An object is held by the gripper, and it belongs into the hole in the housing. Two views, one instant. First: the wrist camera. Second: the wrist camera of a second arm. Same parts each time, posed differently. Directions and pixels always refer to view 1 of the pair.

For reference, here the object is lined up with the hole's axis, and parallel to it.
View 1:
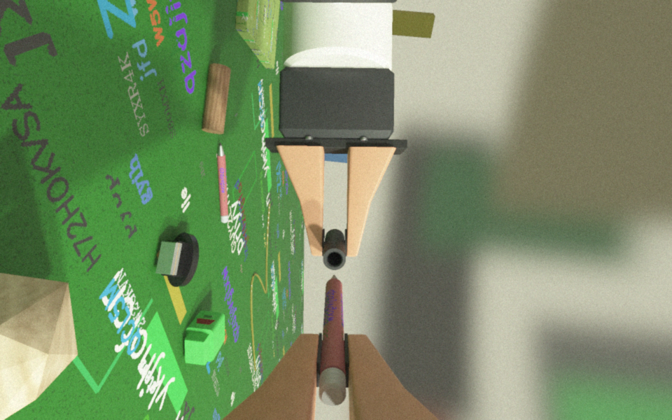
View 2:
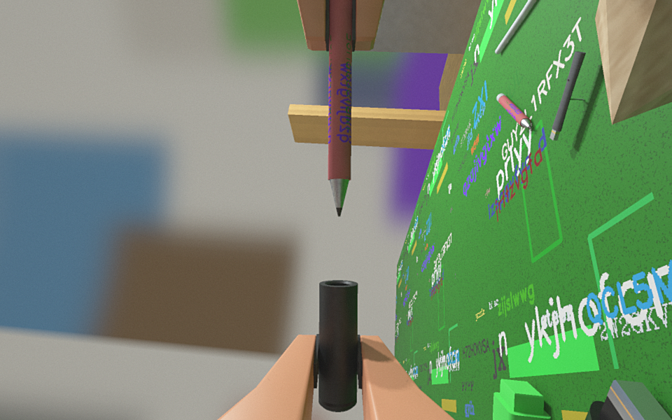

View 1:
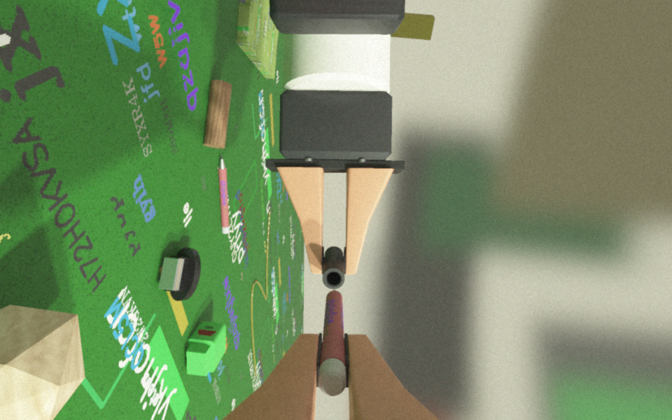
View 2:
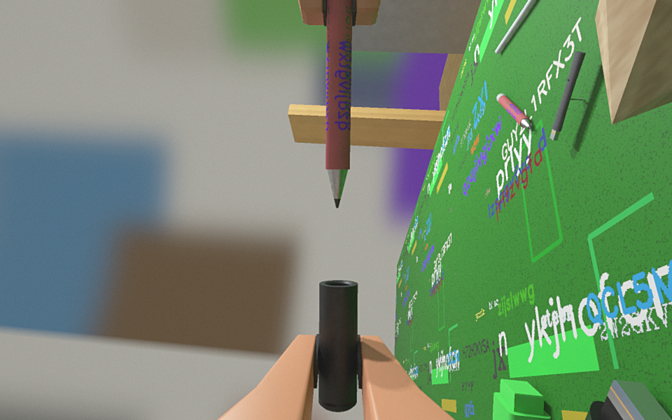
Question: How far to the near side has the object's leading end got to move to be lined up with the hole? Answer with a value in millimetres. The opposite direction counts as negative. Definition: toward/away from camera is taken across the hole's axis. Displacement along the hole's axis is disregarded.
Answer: -5.2
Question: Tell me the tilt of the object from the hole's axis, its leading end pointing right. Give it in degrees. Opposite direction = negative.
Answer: 0
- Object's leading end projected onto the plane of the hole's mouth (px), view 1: [334, 270]
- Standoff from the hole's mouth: 26.4 mm

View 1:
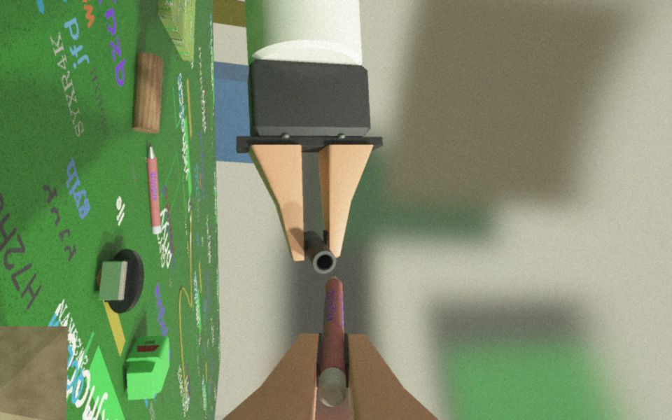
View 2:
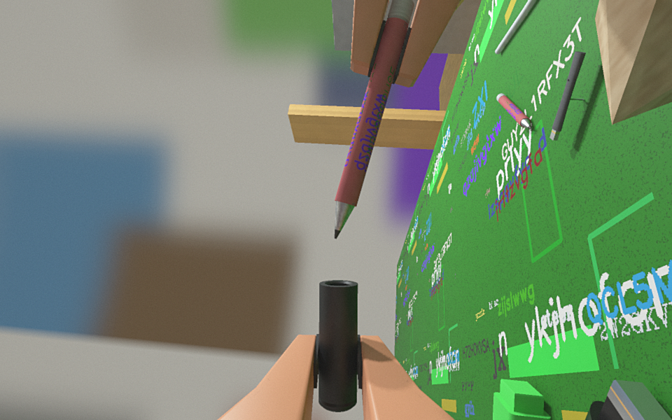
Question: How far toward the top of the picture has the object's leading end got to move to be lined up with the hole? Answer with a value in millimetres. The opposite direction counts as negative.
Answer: 1.5
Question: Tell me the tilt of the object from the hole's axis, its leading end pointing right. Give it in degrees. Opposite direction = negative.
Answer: 16
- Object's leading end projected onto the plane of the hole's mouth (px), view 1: [326, 264]
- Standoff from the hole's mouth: 15.6 mm

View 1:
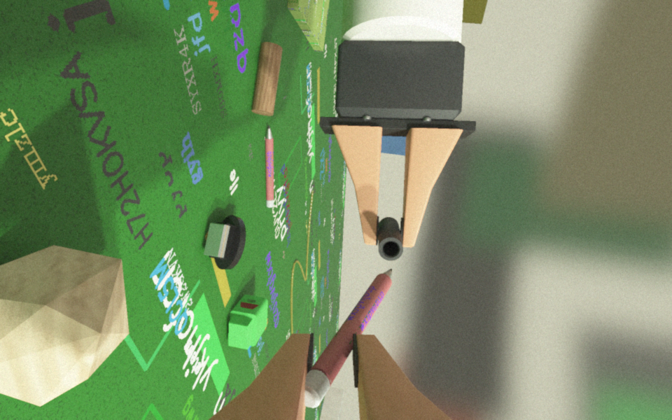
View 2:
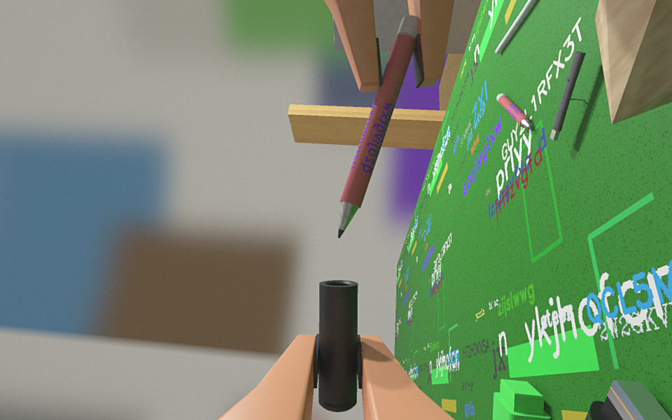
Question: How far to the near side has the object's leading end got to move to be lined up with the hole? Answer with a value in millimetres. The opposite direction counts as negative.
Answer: 4.8
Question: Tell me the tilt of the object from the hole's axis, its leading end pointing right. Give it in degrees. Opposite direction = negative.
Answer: 19
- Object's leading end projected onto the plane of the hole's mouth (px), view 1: [390, 257]
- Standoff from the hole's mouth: 15.6 mm
